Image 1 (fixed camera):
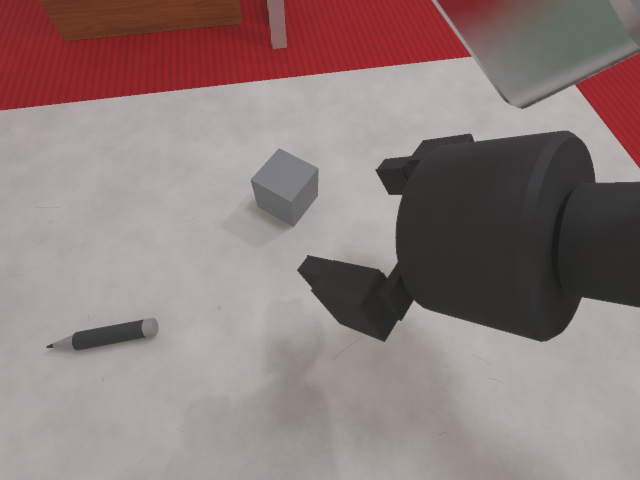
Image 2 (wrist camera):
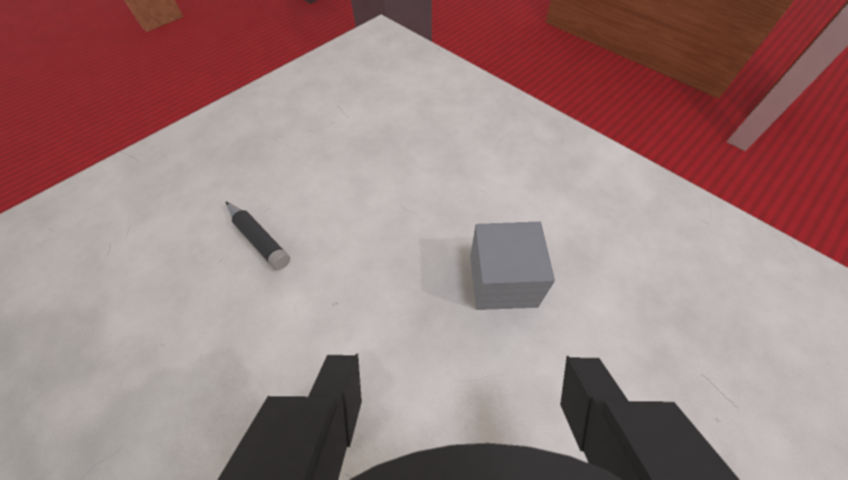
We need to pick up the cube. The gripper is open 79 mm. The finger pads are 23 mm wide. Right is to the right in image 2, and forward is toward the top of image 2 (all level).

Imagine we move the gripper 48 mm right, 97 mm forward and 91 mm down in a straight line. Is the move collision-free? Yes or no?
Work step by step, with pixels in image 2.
Path of the gripper's tip: (460, 379) to (511, 267)
Height above the table: 105 mm to 14 mm
Nothing is in the way.
Answer: Yes
